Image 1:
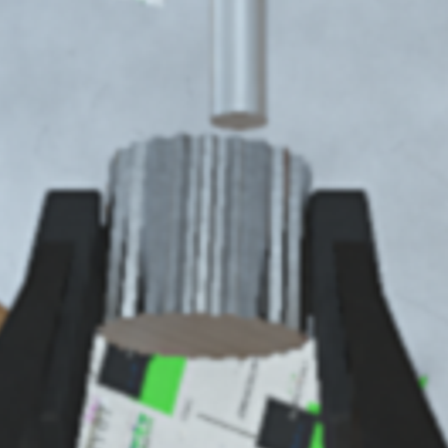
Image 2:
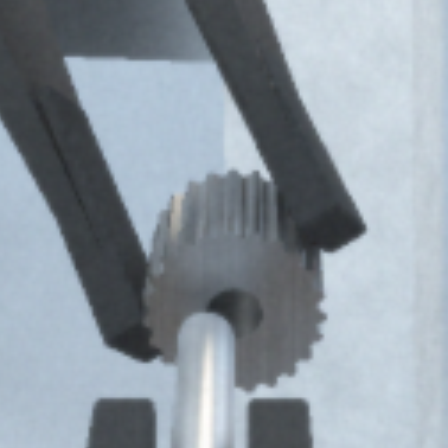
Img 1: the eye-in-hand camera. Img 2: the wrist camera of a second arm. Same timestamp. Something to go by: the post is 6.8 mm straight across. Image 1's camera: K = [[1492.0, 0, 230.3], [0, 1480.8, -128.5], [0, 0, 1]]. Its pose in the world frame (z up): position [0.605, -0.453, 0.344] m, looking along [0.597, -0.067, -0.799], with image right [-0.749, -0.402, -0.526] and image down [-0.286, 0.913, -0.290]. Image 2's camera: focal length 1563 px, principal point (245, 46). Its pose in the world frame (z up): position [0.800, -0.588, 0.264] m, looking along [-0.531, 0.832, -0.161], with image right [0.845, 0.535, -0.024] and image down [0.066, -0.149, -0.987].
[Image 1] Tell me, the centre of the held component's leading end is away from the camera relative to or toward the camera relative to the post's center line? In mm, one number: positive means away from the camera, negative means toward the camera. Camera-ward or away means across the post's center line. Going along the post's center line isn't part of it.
1.4
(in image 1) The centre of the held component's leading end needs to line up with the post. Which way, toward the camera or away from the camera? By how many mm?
1.4 mm toward
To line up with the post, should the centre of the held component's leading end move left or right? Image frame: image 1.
Right
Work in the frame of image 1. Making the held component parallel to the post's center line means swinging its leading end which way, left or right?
Left
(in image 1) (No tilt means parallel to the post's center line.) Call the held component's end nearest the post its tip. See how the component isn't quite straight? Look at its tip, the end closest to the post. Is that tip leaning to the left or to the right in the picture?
Right
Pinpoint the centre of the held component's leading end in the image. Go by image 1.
(210, 167)
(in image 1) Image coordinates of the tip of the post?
(239, 121)
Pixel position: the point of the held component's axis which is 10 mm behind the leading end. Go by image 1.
(206, 255)
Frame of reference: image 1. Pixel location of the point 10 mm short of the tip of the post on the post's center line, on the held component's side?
(239, 207)
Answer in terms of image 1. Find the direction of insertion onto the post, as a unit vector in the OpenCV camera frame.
[0.00, -0.88, 0.47]
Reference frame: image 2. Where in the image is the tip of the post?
(206, 337)
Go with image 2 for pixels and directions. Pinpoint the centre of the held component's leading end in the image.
(234, 314)
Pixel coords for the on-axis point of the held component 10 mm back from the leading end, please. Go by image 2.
(235, 276)
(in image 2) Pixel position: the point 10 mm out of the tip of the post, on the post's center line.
(207, 301)
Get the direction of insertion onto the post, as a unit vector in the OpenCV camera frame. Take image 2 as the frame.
[0.01, 0.28, -0.96]
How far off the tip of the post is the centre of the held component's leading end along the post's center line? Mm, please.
5.1 mm
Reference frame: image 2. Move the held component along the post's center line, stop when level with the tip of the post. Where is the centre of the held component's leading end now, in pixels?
(234, 332)
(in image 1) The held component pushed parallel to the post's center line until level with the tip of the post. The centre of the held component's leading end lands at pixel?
(210, 125)
